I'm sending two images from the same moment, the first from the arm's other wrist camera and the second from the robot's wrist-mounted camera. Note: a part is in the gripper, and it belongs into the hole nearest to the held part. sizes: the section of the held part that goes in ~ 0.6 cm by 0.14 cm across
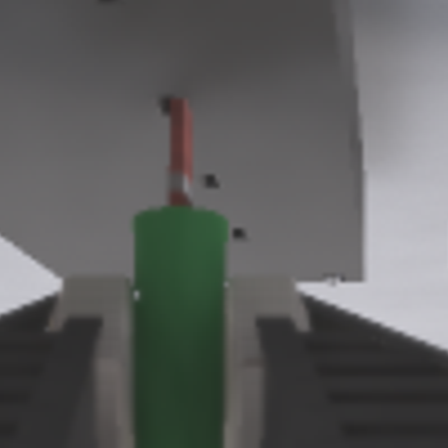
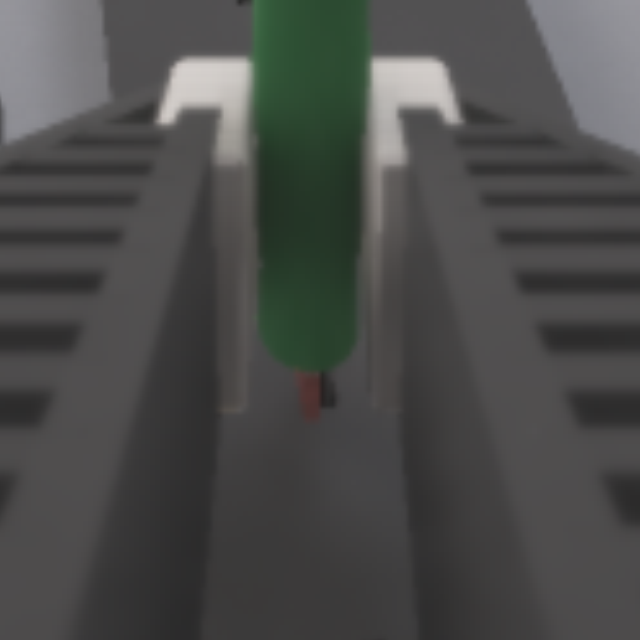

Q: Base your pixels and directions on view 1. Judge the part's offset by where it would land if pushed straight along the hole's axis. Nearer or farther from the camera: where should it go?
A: farther
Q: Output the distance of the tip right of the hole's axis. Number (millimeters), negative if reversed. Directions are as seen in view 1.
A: +1.4
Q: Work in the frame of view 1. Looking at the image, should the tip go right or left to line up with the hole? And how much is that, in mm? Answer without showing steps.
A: 1.4 mm left
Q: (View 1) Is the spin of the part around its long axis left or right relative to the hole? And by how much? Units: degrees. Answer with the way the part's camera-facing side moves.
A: 0 deg
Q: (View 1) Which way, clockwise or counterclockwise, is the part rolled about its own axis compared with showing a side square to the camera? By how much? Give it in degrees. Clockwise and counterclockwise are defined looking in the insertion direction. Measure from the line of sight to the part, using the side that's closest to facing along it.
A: Can't tell exactly from this view: probably between 5 deg clockwise and 30 deg counterclockwise. I'd look again from closer, or from another side.
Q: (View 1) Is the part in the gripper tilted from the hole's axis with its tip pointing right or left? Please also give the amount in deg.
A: 0 deg
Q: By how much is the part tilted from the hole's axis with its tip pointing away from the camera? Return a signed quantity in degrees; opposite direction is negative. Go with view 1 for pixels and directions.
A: 0
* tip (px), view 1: (181, 107)
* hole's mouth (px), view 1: (167, 106)
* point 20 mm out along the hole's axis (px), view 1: (165, 302)
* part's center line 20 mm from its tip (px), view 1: (180, 307)
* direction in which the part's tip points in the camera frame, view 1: [0.01, -0.99, 0.12]
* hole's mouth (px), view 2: (321, 379)
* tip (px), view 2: (307, 397)
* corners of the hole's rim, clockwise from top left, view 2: (307, 355), (325, 352), (336, 404), (317, 406)
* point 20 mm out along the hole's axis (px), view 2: (324, 239)
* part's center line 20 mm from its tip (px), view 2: (308, 256)
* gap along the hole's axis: 1.0 mm
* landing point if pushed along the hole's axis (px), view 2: (307, 403)
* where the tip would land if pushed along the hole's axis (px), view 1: (181, 97)
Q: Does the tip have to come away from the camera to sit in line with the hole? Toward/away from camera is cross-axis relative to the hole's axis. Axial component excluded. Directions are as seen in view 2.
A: yes
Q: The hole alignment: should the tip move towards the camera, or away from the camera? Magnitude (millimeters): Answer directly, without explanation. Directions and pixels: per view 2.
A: 3.0 mm away
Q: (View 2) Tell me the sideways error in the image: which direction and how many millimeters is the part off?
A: Left, 1.4 mm
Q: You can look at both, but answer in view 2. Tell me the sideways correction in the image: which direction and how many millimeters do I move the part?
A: Right, 1.4 mm
